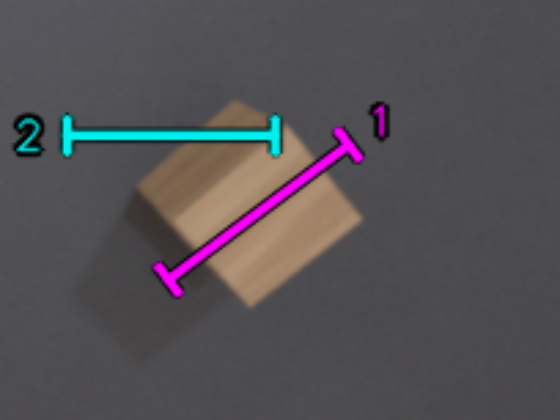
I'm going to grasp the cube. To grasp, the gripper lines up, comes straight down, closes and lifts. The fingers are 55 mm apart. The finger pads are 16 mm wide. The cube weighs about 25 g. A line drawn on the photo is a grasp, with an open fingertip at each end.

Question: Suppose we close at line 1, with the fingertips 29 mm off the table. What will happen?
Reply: It's held firmly, and lifts cleanly.
